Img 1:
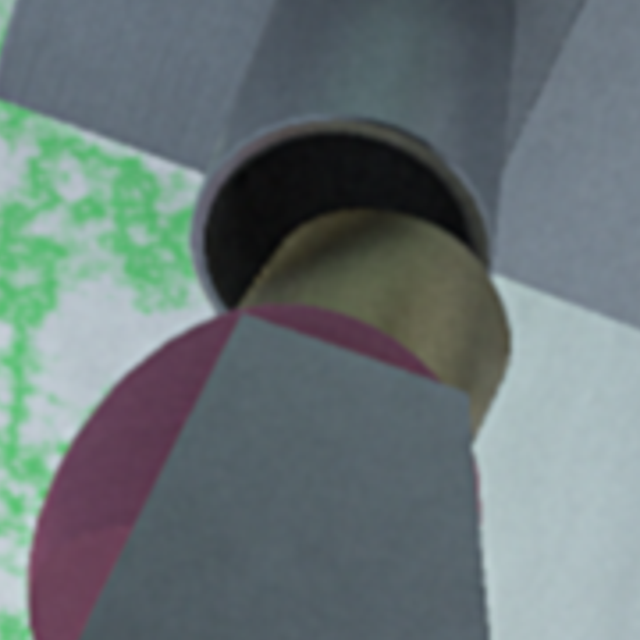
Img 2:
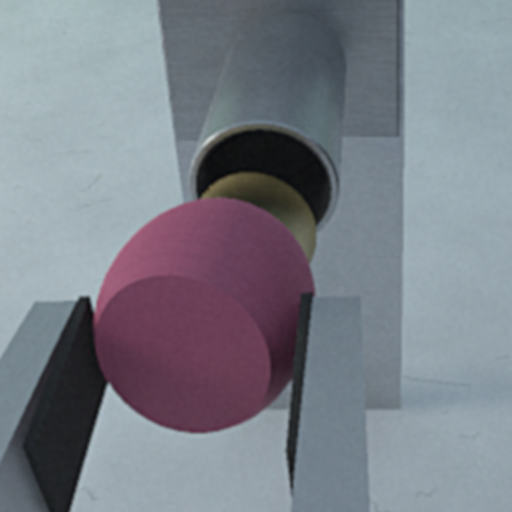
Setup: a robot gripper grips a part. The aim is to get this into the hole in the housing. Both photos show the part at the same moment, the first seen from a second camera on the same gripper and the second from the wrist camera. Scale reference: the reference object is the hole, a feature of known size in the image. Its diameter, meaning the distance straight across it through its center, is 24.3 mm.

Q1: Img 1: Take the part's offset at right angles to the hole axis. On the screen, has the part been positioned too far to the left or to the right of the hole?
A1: It has been positioned too far to the right.

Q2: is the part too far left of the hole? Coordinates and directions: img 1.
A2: no

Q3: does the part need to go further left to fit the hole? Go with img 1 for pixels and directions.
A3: yes

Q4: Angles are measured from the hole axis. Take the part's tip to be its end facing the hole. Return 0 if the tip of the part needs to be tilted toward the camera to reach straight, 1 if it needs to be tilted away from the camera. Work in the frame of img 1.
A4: 1

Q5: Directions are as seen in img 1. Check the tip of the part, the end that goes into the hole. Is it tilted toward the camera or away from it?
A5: Toward the camera

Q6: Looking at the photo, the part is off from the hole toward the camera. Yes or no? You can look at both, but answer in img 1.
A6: No

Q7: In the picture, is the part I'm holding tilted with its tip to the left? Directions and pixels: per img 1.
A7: No
